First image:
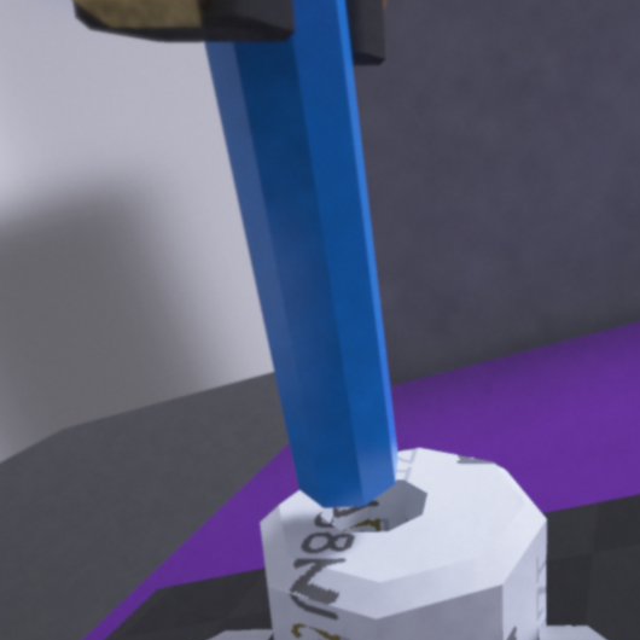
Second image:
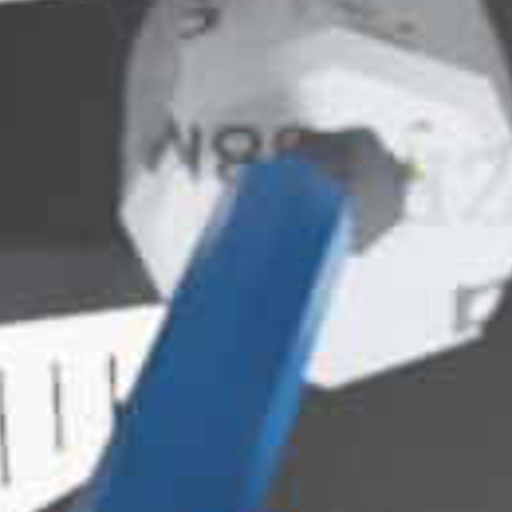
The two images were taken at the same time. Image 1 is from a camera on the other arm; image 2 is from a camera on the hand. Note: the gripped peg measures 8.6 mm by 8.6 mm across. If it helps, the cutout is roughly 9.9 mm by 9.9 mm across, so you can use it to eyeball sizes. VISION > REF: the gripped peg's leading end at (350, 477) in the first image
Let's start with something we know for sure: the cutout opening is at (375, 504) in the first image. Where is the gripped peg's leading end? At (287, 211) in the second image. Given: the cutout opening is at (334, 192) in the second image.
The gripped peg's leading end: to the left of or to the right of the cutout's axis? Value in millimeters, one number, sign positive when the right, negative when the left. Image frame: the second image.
-3

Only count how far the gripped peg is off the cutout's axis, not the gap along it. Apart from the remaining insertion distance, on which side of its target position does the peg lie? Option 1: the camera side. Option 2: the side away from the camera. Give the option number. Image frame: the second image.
1

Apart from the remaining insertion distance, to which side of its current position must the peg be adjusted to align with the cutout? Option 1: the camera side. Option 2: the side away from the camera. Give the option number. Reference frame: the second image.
2
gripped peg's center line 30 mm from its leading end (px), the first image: (300, 165)
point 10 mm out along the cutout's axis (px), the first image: (369, 411)
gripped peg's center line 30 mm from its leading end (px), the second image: (177, 481)
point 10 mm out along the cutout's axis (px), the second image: (343, 271)
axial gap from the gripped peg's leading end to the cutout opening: 5 mm
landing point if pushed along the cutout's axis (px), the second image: (285, 175)
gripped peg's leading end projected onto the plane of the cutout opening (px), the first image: (354, 522)
